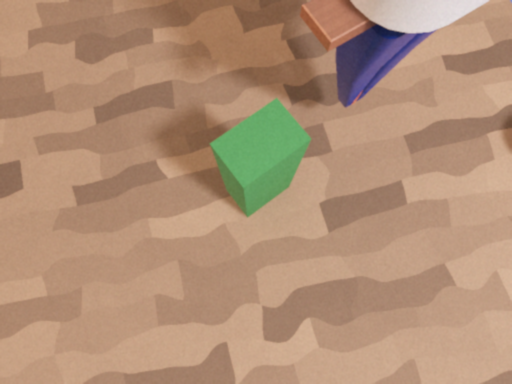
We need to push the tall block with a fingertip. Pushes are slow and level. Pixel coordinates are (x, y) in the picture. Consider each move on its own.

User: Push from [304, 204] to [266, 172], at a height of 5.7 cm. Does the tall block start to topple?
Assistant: Yes

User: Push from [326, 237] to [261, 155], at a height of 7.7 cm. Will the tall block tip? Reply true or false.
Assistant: true
